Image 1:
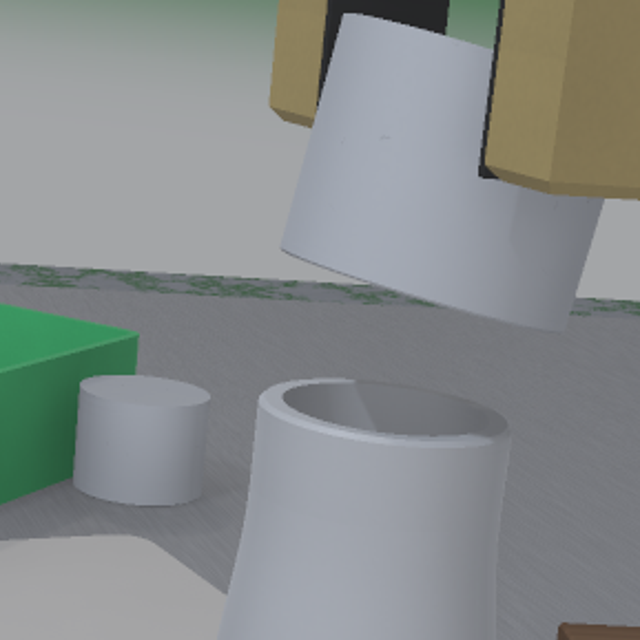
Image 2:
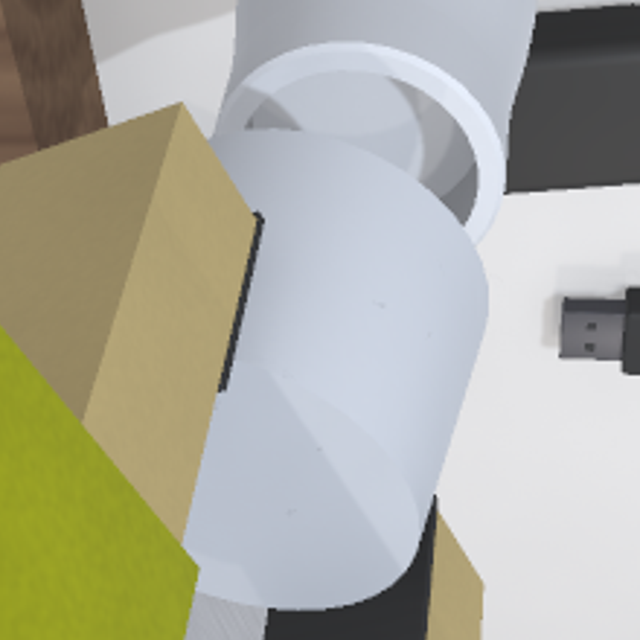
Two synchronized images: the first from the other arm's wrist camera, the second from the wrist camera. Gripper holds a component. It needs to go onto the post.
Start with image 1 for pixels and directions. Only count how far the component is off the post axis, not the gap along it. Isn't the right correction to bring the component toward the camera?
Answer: Yes
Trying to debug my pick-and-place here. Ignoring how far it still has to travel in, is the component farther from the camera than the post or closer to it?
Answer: Farther
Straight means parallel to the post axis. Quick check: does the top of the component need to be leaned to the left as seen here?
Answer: Yes.
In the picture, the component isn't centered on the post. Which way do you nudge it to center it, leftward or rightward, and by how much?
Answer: Leftward, 2.5 mm
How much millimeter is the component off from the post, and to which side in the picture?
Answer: 2.5 mm to the right
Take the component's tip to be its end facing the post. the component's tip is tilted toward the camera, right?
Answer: yes
